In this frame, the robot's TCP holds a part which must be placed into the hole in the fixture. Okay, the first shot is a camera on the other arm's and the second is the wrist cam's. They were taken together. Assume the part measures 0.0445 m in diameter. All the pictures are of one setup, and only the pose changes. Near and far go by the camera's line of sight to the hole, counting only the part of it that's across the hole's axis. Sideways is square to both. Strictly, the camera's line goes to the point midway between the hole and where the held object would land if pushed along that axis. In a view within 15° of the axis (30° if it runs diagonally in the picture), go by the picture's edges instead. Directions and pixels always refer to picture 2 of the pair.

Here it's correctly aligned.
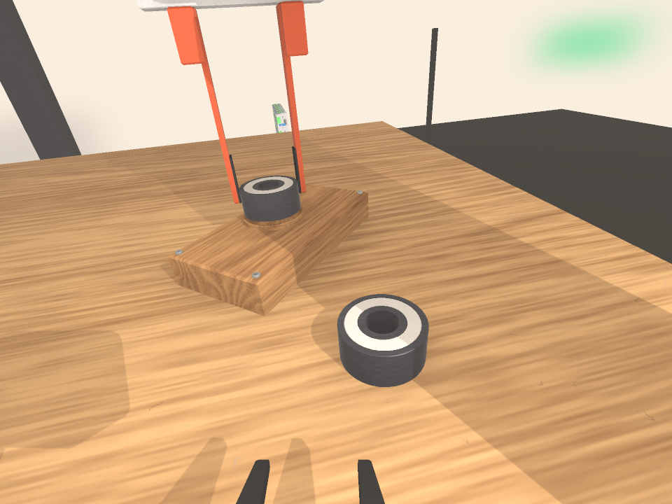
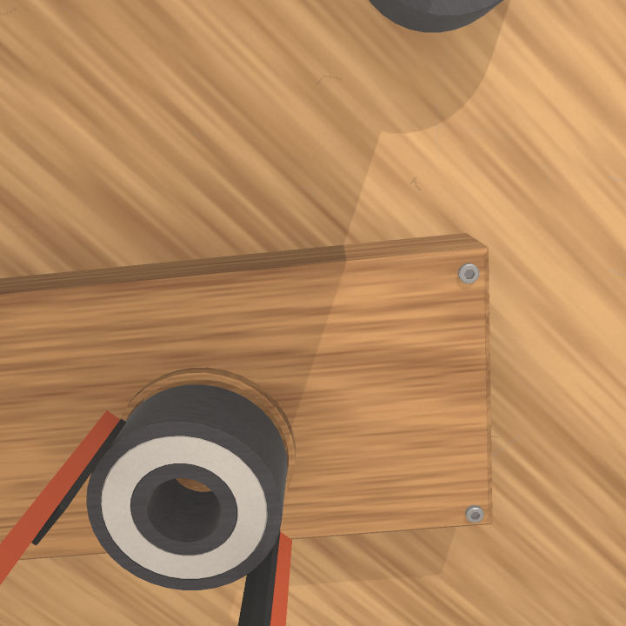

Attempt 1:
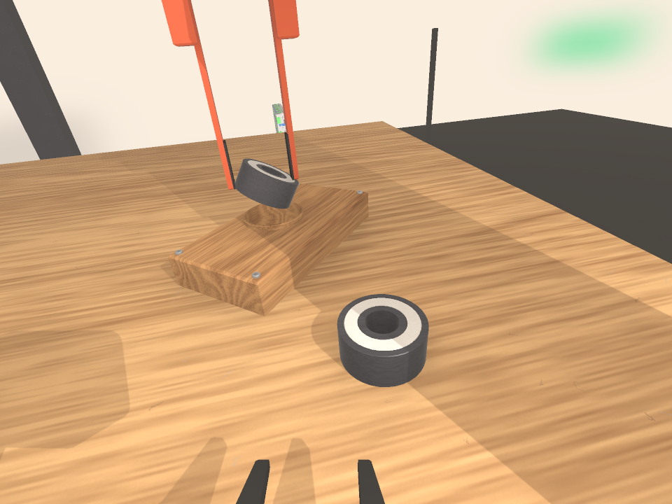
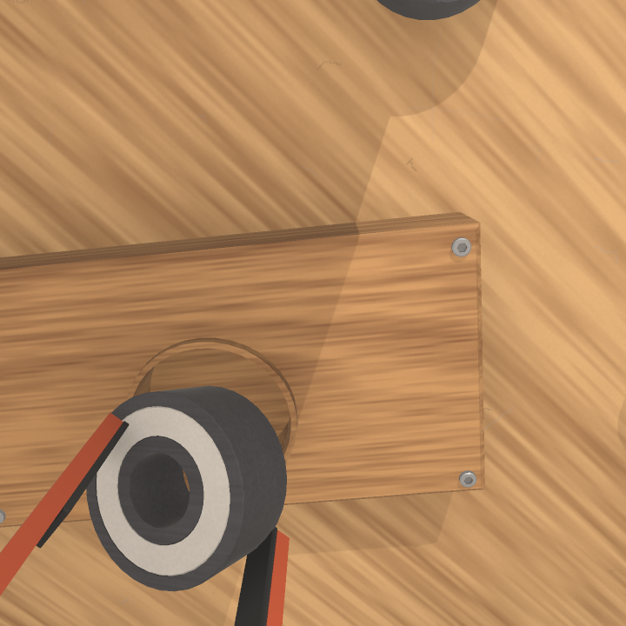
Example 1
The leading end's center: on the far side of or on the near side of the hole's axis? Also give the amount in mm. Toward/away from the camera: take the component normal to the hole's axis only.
far side, 5 mm
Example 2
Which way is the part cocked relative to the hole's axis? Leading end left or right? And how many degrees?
right, 29°
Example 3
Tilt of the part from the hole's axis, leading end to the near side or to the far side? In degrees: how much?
far side, 10°
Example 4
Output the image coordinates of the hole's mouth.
x=210, y=424
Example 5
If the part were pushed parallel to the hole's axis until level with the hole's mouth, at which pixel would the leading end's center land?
x=219, y=444
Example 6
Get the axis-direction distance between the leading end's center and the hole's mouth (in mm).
14 mm

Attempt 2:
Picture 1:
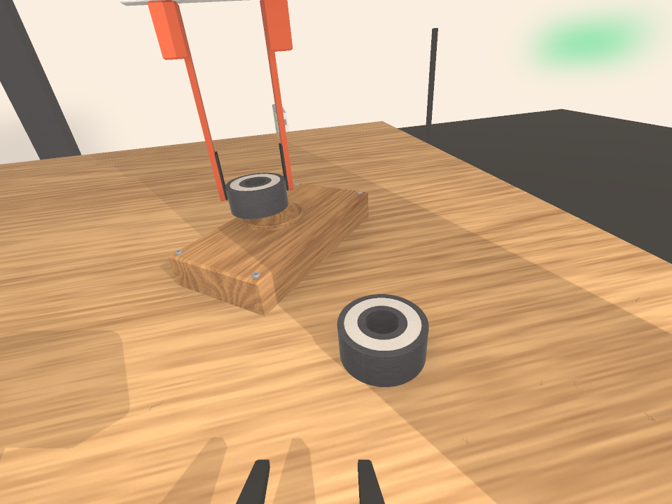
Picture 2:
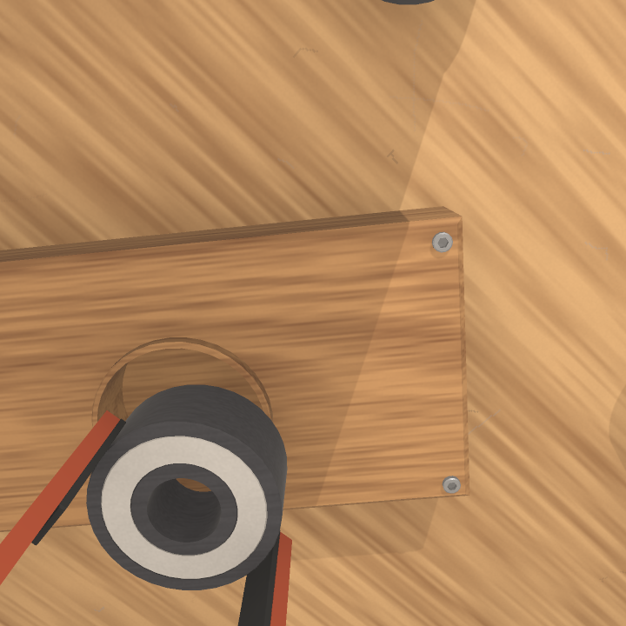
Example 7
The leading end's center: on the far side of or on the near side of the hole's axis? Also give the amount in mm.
far side, 4 mm
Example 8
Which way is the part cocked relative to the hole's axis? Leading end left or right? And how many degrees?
0°
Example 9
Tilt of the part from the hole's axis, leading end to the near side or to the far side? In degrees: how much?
0°
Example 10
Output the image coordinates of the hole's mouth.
x=181, y=427
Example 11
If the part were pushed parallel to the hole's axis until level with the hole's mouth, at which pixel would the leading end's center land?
x=206, y=451
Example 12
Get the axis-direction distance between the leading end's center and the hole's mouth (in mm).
6 mm

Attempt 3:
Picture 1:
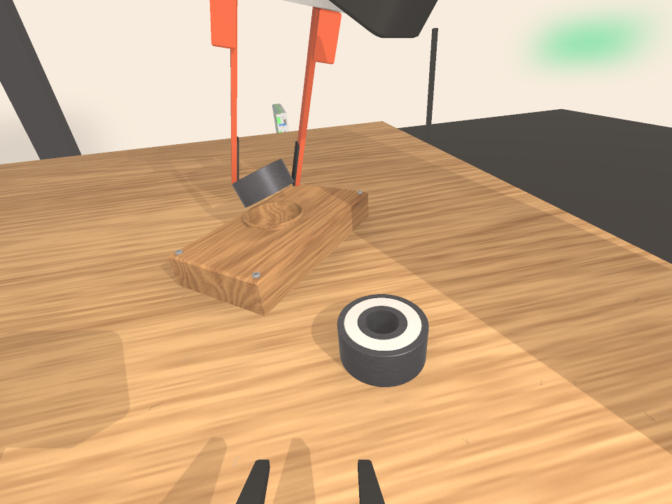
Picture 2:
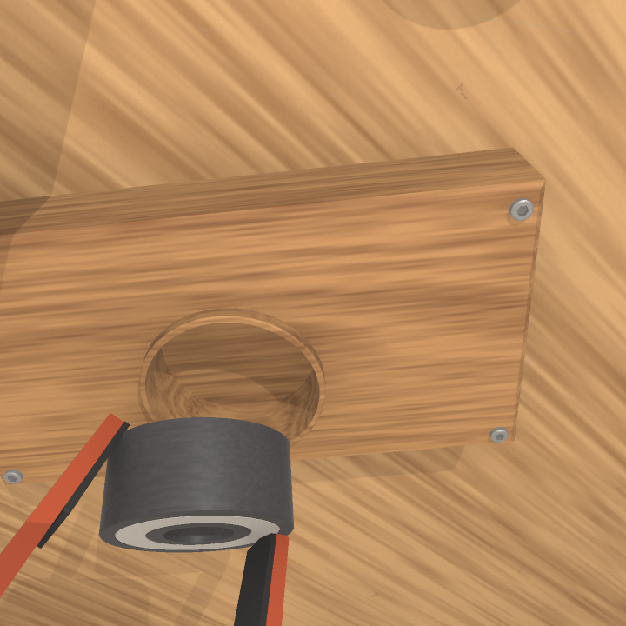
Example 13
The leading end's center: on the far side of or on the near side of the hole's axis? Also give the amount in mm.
far side, 10 mm
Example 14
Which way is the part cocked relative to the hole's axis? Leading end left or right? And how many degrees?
left, 8°
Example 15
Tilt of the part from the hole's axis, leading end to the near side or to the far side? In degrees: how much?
near side, 25°
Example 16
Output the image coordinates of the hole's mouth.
x=233, y=394
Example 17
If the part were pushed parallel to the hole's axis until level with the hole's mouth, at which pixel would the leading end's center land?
x=207, y=420
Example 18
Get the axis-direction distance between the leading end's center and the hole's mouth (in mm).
11 mm
